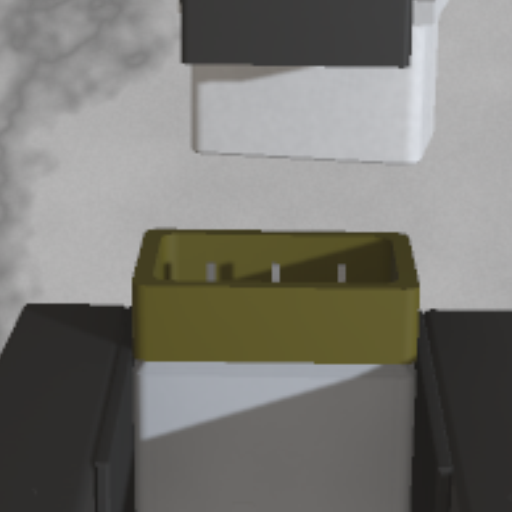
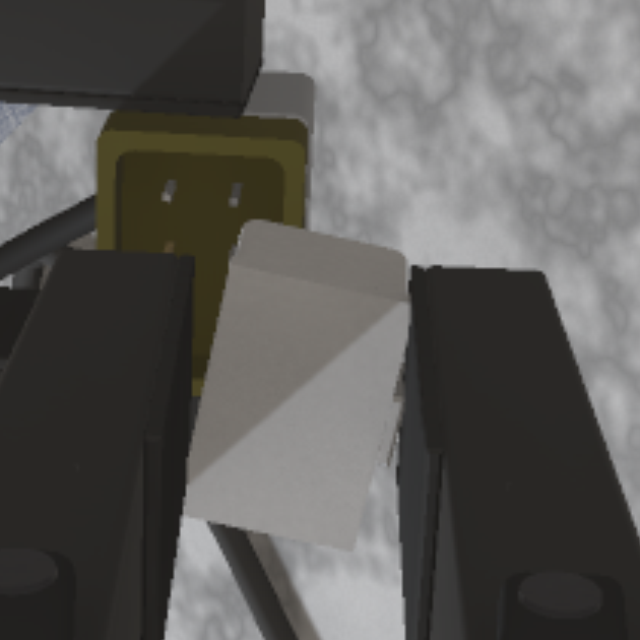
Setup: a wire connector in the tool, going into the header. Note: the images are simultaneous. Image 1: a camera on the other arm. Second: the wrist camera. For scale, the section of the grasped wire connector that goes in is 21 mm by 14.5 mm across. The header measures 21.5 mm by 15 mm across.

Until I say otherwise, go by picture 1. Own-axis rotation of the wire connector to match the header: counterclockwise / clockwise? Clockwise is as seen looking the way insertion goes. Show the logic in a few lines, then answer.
Across its leading end, its midline runs from (204, 136) to (427, 148)
Matched to the header, that would run from (202, 141) to (427, 144)
So it's rolled about 10° clockwise
=> counterclockwise
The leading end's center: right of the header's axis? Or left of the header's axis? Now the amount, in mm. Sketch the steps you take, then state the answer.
Leading end at (314, 142), header at (276, 257)
Gap along the axis ≈ 8.3 mm
Pushed straight in, it lands at (313, 229)
Its miss has a component of 36.2 px right
Scale that way ≈ 10.82 px/mm
Offset = 36.2 / 10.82 = 3.3 mm
=> right, 3.3 mm
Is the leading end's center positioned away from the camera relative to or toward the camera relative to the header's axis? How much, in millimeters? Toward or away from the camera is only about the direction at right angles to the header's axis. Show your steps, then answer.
Picture 1: leading end at (314, 142), header at (276, 257)
Picture 2: leading end at (301, 345), header at (197, 268)
Let g be the gap along the axis, d the offset away from picture 1's camera, and s the offset to the right in picture 1
s ≈ 3.3 mm
In picture 1 it looks 10.7 mm out along the axis: 0.96 g + 0.28 d = 10.7
In picture 2 it looks 10.4 mm across the axis (right is positive): 0.98 d + 0.2 s = 10.4
Solving: g = 8.2 mm, d = 9.9 mm
=> away, 9.9 mm
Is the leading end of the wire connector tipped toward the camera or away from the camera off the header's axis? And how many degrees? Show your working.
Leading end at (314, 142)
10 mm back along its center line: (317, 34)
If it were straight, that would be at (317, 34)
The difference has a component of 0.0 px toward the camera
At about 1.88 px/mm, that's 0.0 / 1.88 = 0.0 mm
Its rear end leans asin(0.0 / 10) = 0° that way
=> 0°
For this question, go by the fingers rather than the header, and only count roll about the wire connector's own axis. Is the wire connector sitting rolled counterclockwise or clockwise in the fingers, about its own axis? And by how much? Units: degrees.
clockwise, 10°
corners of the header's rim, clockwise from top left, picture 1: (161, 233), (391, 237), (400, 283), (151, 280)
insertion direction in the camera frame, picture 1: [-0.02, 0.92, 0.38]
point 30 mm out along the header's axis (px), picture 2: (163, 401)
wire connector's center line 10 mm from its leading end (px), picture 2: (296, 390)
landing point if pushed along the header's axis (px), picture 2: (305, 310)
